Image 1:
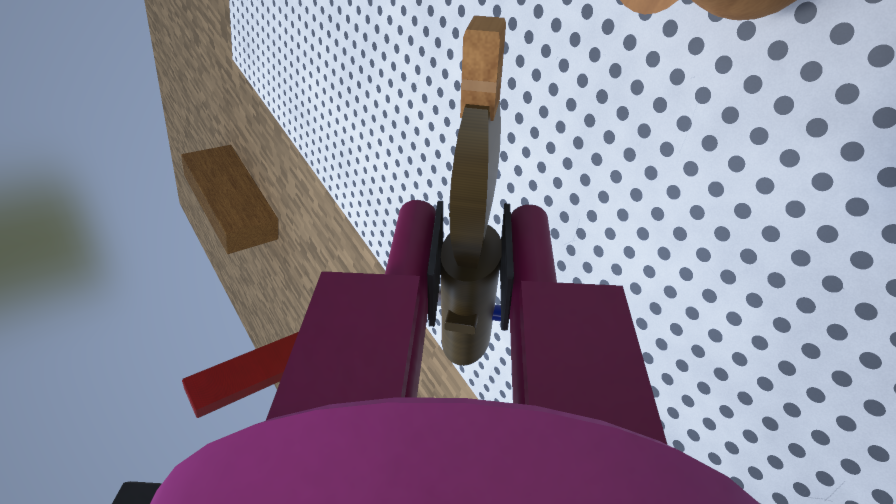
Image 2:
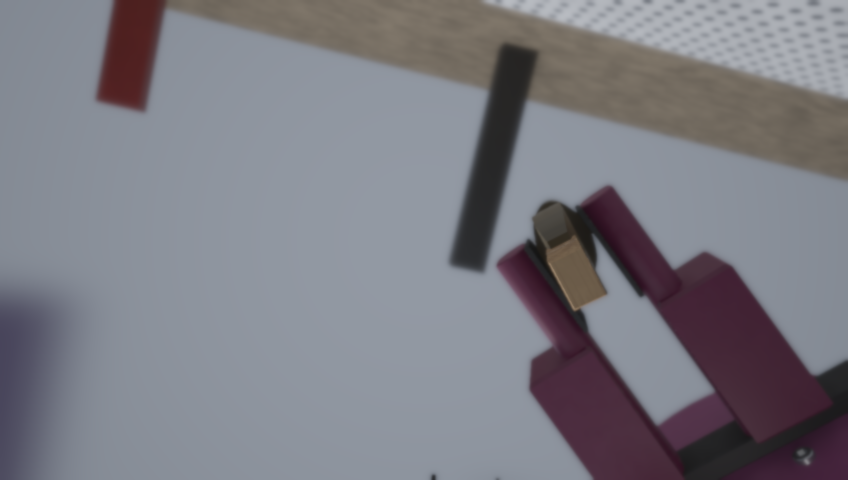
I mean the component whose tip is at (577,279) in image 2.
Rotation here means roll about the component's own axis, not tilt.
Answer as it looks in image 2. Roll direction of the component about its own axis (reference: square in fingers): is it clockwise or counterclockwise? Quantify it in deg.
7° clockwise
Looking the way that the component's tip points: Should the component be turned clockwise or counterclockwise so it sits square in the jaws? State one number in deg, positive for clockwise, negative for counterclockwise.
+7
